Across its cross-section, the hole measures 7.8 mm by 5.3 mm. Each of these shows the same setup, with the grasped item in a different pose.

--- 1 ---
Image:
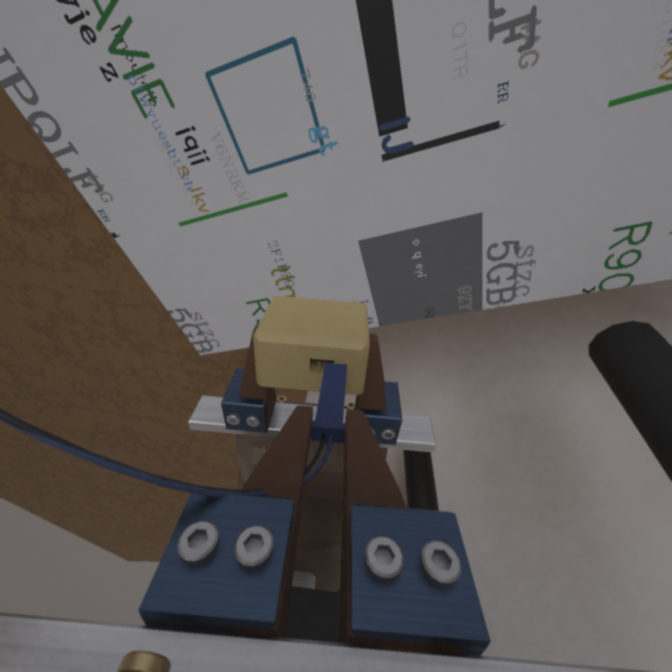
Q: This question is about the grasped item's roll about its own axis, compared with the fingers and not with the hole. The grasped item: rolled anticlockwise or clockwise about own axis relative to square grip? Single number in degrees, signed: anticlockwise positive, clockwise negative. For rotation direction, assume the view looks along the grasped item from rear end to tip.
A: 2

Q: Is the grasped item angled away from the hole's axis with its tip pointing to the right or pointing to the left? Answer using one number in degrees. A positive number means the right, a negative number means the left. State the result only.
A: 1

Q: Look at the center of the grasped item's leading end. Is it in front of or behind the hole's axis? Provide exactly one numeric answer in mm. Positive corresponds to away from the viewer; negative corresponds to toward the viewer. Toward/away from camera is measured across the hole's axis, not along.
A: 0.1

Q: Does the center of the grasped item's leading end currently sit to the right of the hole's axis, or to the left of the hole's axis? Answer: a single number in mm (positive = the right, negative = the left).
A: 4.6

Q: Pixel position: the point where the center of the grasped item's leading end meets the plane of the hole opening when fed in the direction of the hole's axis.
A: (336, 368)

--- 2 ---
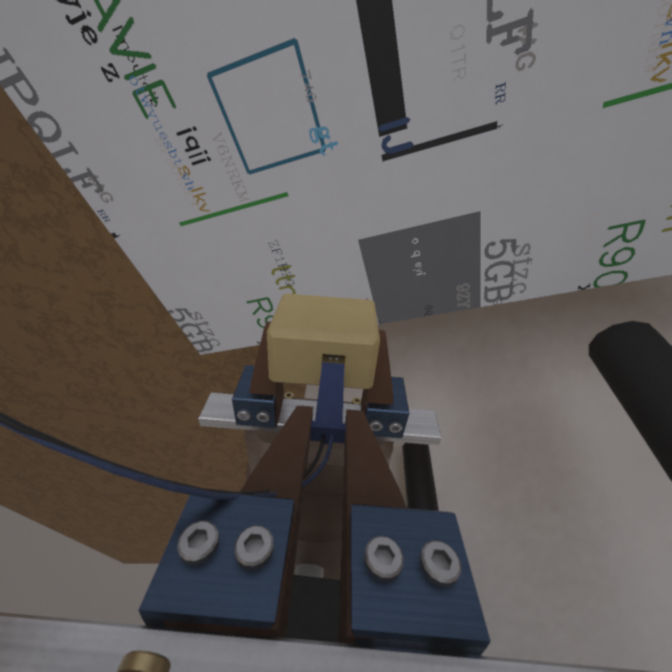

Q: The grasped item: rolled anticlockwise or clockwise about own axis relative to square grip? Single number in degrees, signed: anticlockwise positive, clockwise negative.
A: 0

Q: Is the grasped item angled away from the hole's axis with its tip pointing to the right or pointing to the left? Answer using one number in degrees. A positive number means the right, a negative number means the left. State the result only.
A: 0

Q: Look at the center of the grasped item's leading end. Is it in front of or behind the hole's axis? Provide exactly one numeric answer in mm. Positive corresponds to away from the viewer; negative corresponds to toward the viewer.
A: 0.0

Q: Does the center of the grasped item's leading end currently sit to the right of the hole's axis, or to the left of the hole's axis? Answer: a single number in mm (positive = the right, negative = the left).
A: 0.0

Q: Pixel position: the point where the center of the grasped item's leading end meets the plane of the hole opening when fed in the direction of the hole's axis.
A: (333, 361)

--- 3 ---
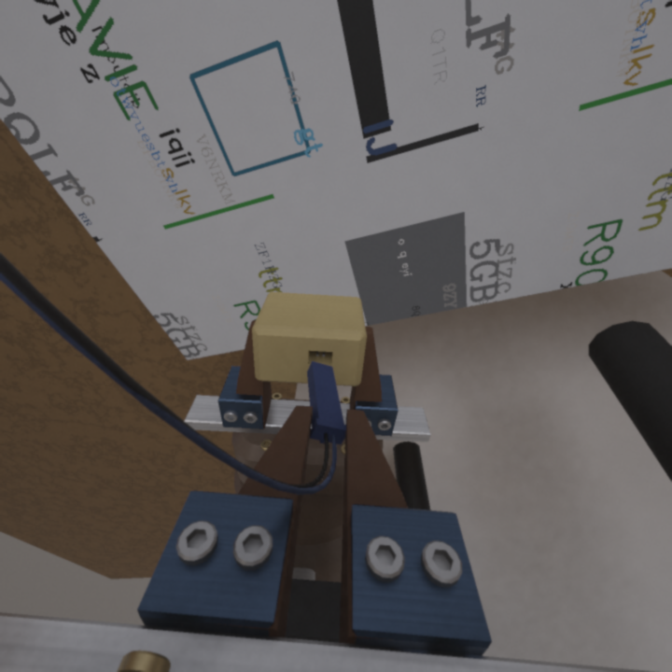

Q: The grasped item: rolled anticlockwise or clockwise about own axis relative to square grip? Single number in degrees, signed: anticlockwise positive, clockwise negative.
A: -19

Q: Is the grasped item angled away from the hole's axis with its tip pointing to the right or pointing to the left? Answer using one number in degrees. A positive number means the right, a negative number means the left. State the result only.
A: -8

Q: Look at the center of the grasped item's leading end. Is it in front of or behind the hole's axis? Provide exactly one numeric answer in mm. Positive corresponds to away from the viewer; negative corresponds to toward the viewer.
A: 1.7

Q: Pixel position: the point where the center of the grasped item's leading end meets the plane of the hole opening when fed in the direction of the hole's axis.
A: (320, 362)
